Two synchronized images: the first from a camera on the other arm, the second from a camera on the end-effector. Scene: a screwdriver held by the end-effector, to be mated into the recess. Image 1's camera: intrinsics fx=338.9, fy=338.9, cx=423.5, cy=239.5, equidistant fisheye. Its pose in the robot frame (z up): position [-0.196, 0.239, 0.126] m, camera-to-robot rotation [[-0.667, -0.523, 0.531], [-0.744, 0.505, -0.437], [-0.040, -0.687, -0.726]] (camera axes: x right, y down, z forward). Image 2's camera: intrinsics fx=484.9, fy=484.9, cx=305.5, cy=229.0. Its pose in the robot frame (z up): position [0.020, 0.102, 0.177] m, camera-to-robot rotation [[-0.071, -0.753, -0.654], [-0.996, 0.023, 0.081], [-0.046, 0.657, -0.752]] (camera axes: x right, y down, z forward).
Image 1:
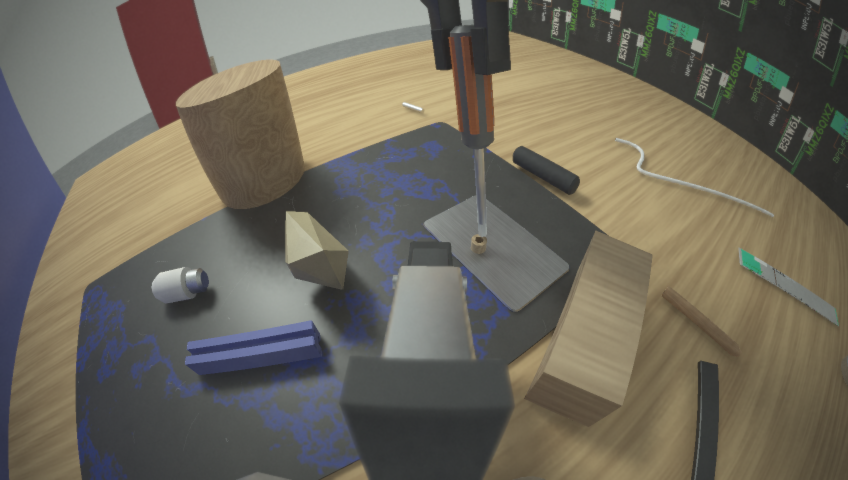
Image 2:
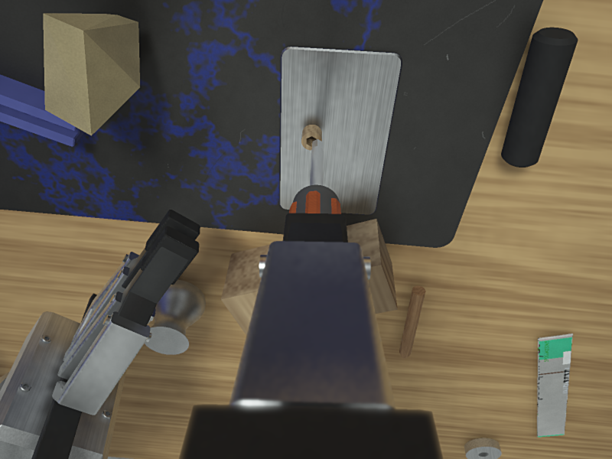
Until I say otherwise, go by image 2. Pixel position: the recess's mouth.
(311, 141)
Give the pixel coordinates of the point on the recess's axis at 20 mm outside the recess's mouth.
(309, 163)
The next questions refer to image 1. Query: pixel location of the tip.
(482, 234)
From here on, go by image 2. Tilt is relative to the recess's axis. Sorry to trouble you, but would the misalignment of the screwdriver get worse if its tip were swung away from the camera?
Yes
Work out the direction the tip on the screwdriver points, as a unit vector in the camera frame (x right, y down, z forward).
[0.03, -0.51, 0.86]
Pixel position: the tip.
(317, 144)
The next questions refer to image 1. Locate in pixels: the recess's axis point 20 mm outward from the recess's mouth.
(481, 217)
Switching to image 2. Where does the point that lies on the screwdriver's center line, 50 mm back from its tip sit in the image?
(316, 189)
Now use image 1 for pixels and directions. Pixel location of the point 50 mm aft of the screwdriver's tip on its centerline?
(479, 164)
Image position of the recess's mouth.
(479, 239)
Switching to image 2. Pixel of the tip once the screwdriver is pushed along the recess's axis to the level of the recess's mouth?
(317, 141)
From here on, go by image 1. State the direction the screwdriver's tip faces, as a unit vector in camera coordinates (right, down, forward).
[0.13, 0.78, 0.61]
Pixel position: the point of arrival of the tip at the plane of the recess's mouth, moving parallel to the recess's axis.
(482, 237)
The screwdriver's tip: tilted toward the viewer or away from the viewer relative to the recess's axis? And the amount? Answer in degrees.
toward, 8°
